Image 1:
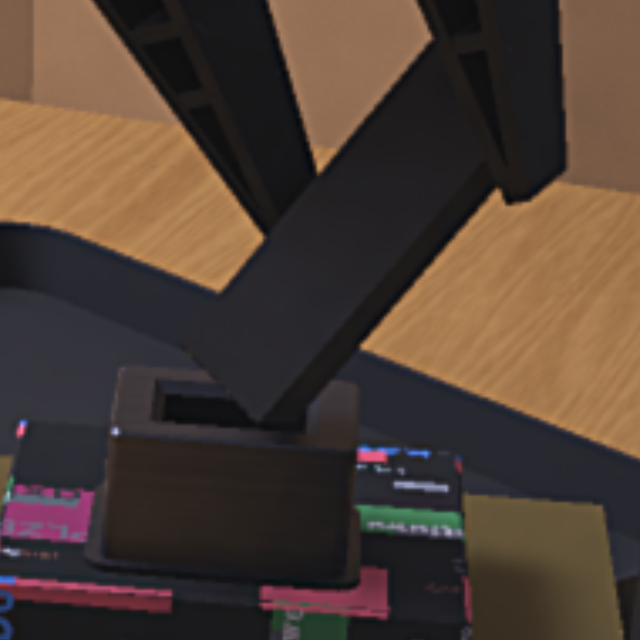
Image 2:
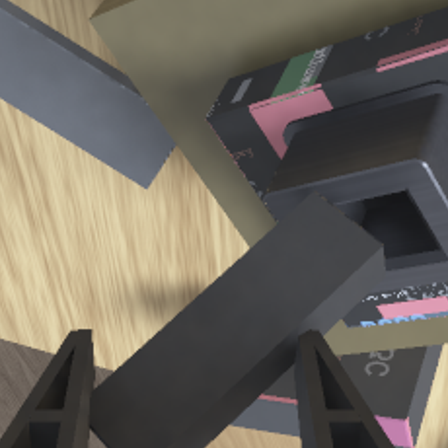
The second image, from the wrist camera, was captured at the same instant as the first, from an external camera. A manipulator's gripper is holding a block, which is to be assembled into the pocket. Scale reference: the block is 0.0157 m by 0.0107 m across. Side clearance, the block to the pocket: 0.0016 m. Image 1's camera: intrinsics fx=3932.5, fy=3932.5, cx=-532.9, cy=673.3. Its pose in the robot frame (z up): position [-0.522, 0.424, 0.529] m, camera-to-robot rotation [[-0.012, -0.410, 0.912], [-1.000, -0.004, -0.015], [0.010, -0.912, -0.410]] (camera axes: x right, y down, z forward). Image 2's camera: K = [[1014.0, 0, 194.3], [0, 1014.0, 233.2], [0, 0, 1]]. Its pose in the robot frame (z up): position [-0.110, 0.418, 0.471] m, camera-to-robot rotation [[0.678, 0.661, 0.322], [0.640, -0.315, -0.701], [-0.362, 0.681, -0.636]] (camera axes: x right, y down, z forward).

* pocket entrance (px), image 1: (236, 406)
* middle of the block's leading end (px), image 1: (235, 384)
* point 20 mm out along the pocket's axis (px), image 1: (249, 262)
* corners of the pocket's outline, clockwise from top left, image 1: (166, 383), (309, 394), (307, 430), (161, 418)
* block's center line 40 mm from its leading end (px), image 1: (433, 150)
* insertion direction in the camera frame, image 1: [-0.01, 0.91, 0.41]
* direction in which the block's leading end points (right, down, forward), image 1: [-0.54, 0.71, 0.46]
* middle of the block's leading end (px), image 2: (351, 232)
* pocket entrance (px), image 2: (371, 236)
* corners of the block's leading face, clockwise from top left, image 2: (317, 192), (383, 243), (385, 272), (323, 222)
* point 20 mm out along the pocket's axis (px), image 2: (340, 320)
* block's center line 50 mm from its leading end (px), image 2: (129, 438)
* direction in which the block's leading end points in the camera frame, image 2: [0.73, -0.65, 0.20]
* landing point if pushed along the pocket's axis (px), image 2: (359, 212)
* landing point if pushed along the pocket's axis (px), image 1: (231, 420)
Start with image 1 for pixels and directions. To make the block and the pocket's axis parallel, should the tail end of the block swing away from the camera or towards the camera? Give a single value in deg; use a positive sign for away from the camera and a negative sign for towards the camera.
1
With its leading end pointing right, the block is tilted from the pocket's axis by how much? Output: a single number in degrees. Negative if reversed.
-33
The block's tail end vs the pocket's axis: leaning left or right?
right
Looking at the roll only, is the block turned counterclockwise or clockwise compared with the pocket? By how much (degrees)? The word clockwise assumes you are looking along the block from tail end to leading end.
clockwise, 32°
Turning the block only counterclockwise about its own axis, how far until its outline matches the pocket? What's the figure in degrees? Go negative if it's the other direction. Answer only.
32
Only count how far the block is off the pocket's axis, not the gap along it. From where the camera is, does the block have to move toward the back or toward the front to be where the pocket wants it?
back
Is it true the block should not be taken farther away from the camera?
No
